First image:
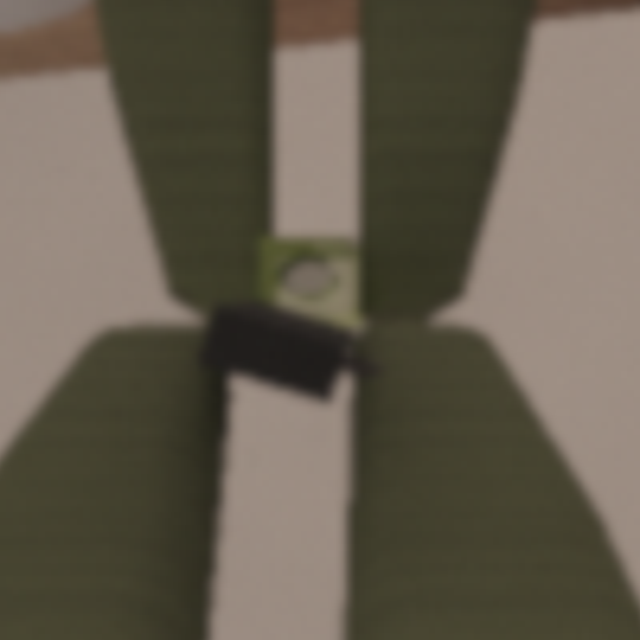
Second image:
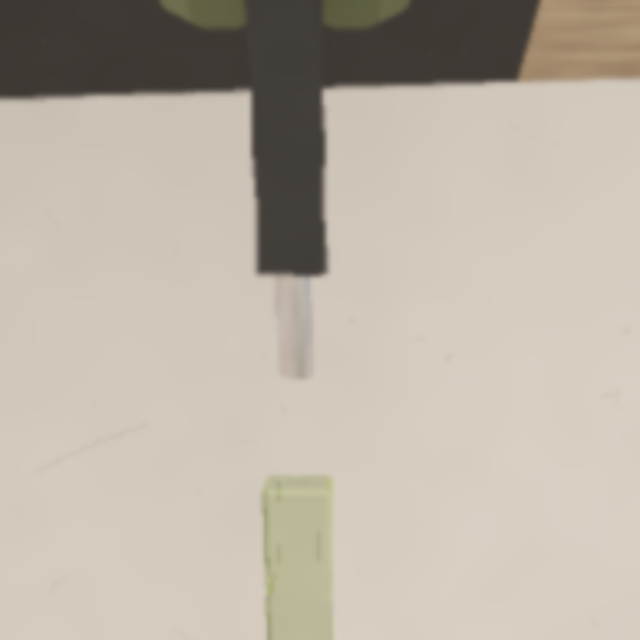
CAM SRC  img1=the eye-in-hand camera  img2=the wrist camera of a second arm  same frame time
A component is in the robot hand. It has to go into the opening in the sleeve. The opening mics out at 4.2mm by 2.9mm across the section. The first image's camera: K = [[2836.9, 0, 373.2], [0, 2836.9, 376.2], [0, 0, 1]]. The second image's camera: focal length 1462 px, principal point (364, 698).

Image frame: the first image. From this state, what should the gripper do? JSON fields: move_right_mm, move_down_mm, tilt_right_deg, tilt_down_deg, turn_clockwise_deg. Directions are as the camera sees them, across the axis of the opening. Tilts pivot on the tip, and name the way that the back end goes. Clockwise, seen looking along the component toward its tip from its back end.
{"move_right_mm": -0.2, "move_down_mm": -4.5, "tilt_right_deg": -1, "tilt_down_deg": -2, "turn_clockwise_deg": -17}
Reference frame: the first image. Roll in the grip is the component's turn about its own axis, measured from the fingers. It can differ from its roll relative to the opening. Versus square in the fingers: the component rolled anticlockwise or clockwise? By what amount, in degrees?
Hard to tell from this view: somewhere between 22° clockwise and 8° anticlockwise. A closer look or another angle would help.
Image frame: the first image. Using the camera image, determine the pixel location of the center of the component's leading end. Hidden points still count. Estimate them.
(304, 333)
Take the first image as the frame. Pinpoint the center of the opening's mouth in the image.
(306, 275)
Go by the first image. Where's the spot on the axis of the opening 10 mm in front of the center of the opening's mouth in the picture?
(301, 268)
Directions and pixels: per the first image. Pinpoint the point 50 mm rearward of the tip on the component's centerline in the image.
(280, 347)
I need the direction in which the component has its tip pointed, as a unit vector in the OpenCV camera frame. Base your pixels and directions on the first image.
[0.00, -0.03, 1.00]
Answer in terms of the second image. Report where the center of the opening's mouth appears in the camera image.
(297, 481)
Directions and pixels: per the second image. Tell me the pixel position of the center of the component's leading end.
(295, 376)
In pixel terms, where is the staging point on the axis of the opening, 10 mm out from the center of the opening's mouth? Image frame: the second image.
(295, 385)
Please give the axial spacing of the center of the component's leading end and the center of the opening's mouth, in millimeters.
9.8 mm
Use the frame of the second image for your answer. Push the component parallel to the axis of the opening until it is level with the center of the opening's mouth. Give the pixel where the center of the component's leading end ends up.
(297, 468)
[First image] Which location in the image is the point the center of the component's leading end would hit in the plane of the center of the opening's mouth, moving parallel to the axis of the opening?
(309, 337)
